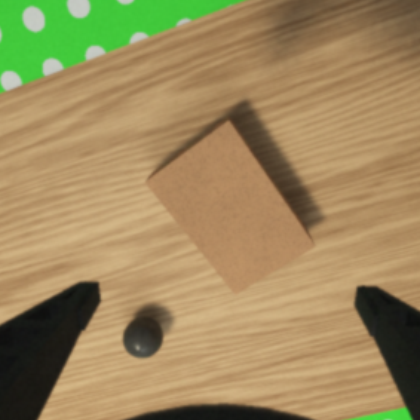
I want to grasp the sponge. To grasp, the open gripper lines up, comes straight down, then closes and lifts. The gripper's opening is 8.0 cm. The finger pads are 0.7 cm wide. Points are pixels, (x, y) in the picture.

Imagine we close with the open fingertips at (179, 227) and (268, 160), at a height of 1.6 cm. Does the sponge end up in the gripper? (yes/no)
yes
